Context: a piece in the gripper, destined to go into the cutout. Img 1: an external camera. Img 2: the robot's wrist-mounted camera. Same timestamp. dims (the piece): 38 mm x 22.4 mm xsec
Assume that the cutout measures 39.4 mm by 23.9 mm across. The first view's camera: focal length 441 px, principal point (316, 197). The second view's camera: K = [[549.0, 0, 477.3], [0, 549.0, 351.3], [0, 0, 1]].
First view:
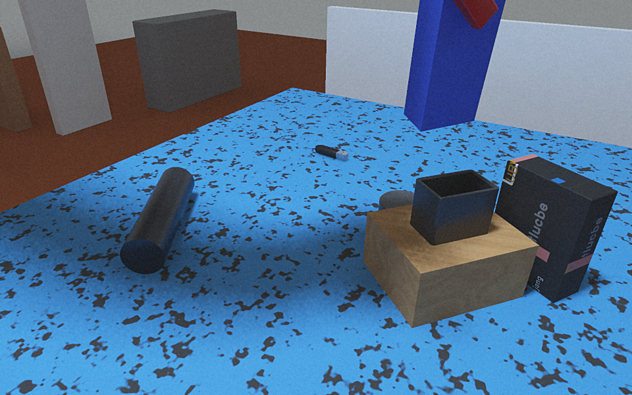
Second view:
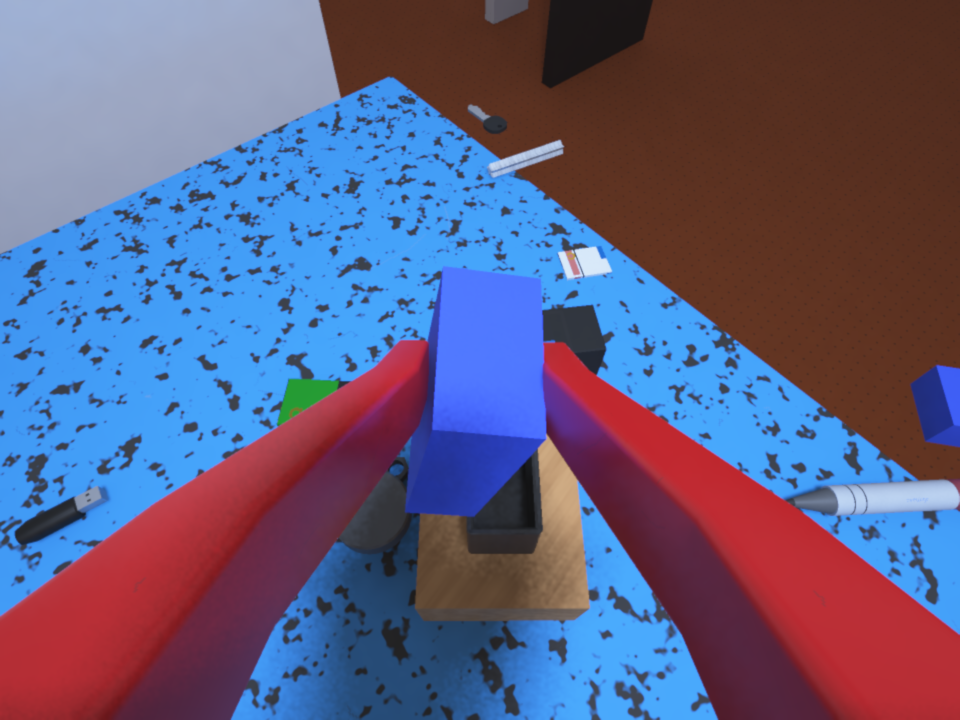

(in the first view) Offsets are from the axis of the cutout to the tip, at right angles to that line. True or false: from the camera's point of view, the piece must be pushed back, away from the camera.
False
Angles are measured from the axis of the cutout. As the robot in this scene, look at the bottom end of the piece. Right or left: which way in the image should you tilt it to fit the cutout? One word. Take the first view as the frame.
right
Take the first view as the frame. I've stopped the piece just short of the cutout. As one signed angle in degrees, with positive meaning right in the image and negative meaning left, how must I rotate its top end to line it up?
-2°
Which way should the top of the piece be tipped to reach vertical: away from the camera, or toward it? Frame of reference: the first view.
away
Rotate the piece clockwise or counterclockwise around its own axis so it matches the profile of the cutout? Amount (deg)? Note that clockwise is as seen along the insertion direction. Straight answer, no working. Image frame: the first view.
1° counterclockwise
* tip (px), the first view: (438, 117)
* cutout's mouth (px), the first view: (457, 182)
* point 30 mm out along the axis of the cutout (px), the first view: (465, 139)
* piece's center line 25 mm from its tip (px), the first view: (445, 81)
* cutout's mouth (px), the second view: (503, 477)
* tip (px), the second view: (443, 457)
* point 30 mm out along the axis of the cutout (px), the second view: (506, 448)
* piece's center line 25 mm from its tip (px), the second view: (453, 433)
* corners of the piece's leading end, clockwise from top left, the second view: (414, 402), (476, 407), (473, 516), (405, 512)
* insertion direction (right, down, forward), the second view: [0.00, 0.53, 0.85]
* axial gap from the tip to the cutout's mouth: 37.1 mm
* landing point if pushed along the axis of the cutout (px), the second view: (447, 491)
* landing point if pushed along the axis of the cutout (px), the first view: (430, 169)
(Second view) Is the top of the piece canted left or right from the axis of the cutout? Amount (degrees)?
10° right
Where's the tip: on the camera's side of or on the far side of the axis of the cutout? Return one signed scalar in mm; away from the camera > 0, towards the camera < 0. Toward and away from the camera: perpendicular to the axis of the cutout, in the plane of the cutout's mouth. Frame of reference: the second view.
-5.9
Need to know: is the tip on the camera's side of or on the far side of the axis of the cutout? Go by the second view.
camera's side
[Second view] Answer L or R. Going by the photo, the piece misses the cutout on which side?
L
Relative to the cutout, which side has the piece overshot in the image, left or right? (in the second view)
Left
